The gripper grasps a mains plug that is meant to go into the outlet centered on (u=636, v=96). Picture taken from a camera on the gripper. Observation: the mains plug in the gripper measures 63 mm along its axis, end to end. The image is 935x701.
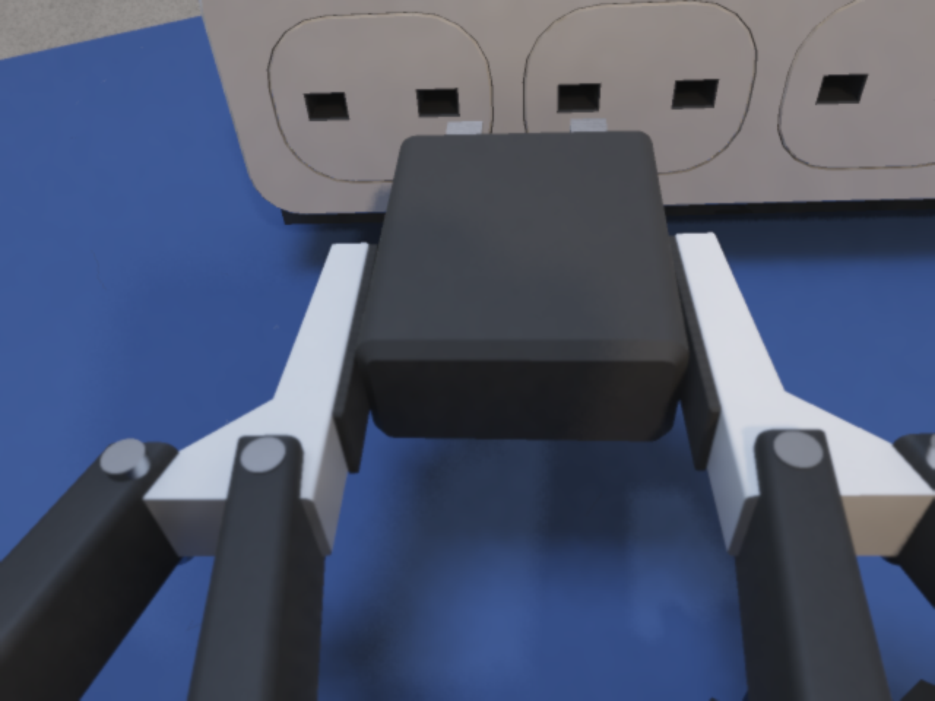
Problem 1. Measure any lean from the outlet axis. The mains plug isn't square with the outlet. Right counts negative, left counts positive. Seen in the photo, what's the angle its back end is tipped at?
2°
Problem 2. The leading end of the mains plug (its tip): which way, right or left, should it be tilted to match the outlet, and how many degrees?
Left, 2°
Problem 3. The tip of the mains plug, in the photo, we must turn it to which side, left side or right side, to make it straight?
left
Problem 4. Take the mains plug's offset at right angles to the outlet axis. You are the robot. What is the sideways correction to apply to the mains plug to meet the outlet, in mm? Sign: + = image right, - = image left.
+20.8 mm
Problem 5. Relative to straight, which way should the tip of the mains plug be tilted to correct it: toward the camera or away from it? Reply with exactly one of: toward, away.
away
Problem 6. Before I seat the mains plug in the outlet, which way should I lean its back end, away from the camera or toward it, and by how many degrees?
Toward the camera, by 3 degrees.
